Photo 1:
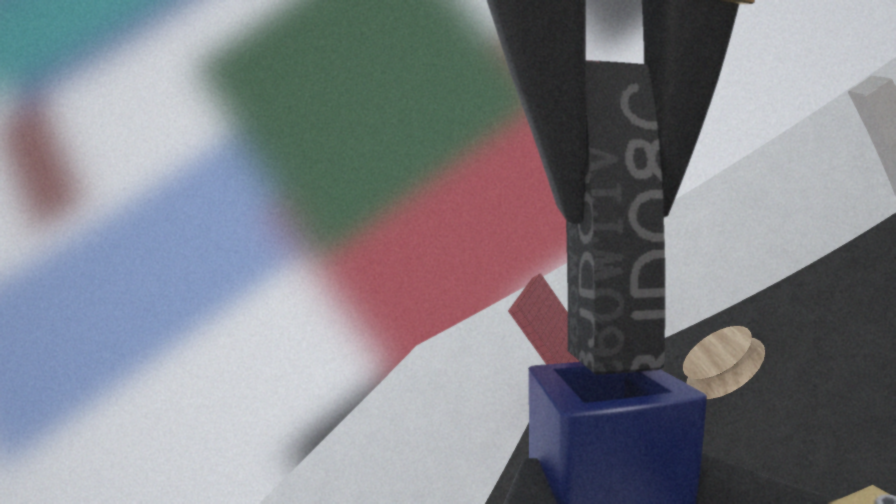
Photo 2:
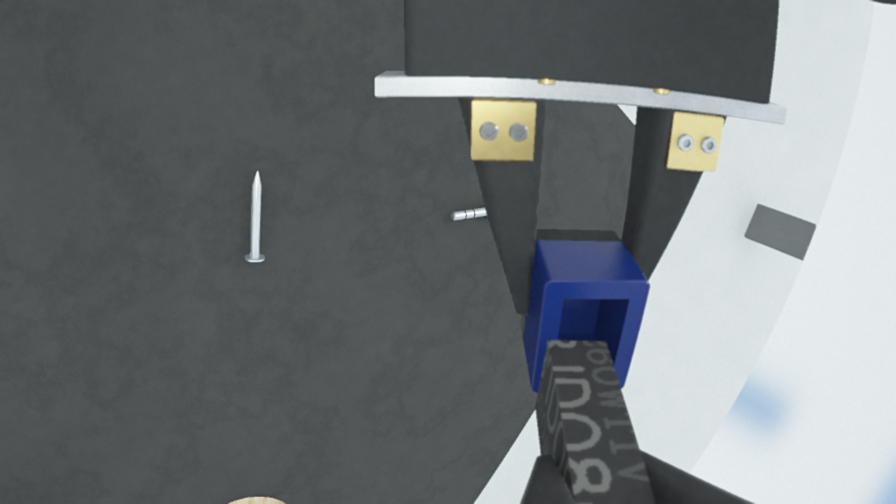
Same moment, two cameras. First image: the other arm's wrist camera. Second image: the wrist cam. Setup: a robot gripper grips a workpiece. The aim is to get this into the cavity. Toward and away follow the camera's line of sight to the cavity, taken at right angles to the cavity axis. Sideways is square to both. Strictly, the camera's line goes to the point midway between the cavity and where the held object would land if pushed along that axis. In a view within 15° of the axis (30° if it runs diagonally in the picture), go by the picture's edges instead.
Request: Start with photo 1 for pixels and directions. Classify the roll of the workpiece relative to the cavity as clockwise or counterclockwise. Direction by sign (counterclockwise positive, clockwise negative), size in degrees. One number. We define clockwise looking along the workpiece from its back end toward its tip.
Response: -1

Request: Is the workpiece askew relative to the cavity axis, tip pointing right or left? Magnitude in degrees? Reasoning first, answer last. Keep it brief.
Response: Tip at [611, 361]
50 mm back along its center line: [608, 170]
If it were straight, that would be at [604, 169]
The difference has a component of 3.7 px right
At about 3.77 px/mm, that's 3.7 / 3.77 = 1.0 mm
Its back end leans asin(1.0 / 50) = 1° that way, so its tip points left
Answer: Left, 1°

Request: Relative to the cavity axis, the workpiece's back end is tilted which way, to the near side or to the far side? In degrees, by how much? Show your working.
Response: If it were straight, the workpiece would be seen about 77° from end-on
It's seen about 78° from end-on
Its back end leans 78 - 77 = 1° to the far side, so its tip points to the near side
Answer: Far side, 1°

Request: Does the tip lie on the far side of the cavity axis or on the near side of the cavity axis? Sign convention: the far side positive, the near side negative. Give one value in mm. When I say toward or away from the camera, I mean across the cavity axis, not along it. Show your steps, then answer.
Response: Photo 1: tip at [611, 361], cavity at [607, 379]
Photo 2: tip at [568, 374], cavity at [589, 341]
Let g be the gap along the axis, d the offset away from photo 1's camera, and s the offset to the right in photo 1
s ≈ 1.0 mm
In photo 1 it looks 4.8 mm out along the axis: 0.96 g + 0.26 d = 4.8
In photo 2 it looks -9.6 mm across the axis (right is positive): -0.69 d - 0.72 s = -9.6
Solving: g = 1.5 mm, d = 12.9 mm
Answer: +12.9

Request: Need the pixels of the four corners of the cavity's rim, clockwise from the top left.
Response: [552, 368], [624, 362], [673, 392], [583, 403]

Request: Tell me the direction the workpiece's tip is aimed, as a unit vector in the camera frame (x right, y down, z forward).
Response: [0.02, 1.00, -0.02]

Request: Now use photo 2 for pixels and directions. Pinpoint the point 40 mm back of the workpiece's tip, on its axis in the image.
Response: [589, 476]

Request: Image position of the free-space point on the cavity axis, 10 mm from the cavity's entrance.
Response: [596, 362]

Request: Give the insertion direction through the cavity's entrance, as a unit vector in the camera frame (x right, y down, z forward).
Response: [0.03, -0.45, 0.89]

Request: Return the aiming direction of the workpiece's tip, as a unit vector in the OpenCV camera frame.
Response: [0.05, -0.46, 0.89]

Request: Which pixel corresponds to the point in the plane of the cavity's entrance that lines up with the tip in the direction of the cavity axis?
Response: [567, 371]

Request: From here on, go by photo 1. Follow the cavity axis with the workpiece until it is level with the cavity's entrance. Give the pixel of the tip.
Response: [611, 366]

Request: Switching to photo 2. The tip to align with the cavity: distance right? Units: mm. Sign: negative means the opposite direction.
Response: +9.2

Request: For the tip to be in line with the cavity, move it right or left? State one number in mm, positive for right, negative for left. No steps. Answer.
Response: +9.2
